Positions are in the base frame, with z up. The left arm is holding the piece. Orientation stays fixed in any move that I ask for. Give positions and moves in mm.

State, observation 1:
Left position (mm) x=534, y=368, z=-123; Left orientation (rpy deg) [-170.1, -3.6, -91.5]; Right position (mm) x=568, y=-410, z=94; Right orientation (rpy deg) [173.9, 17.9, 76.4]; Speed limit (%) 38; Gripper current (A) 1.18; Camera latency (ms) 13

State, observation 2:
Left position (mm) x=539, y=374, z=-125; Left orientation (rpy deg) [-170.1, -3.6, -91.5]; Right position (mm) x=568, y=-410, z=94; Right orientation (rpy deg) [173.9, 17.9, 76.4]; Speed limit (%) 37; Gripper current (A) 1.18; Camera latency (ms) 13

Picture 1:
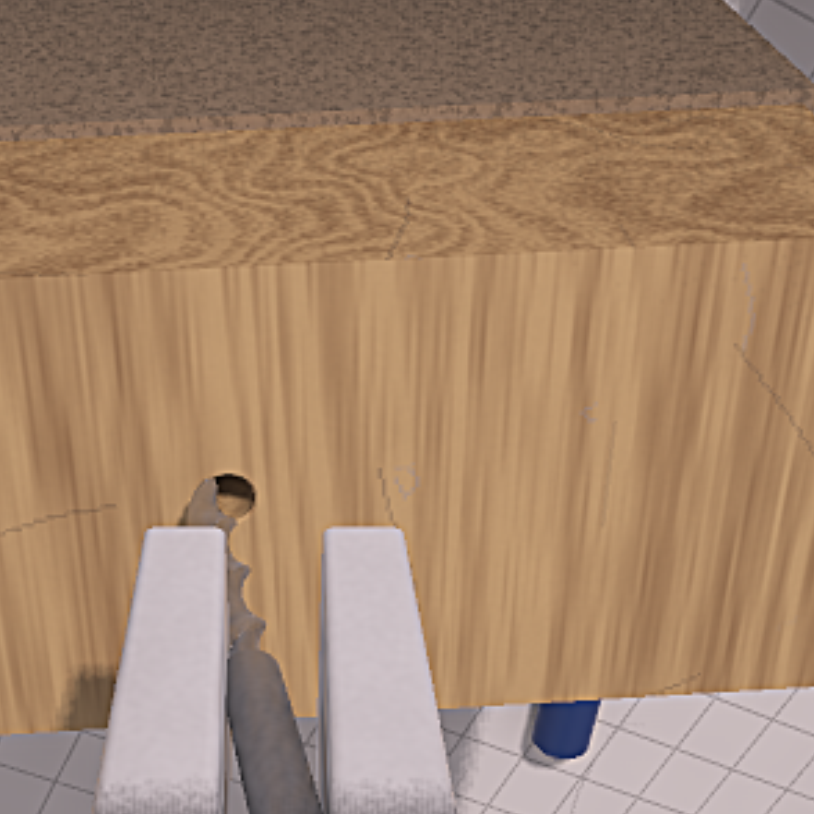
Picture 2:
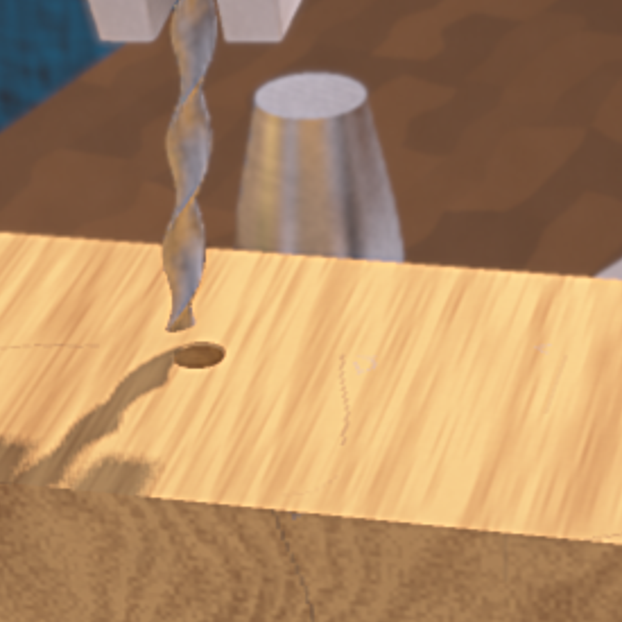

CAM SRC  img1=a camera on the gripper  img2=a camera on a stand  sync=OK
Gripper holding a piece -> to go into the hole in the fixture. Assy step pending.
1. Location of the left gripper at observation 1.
x=534, y=368, z=-123
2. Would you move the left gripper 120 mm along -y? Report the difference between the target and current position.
x=0, y=-120, z=0
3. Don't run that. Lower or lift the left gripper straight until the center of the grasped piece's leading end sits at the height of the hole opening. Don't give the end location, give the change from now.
x=0, y=0, z=-2
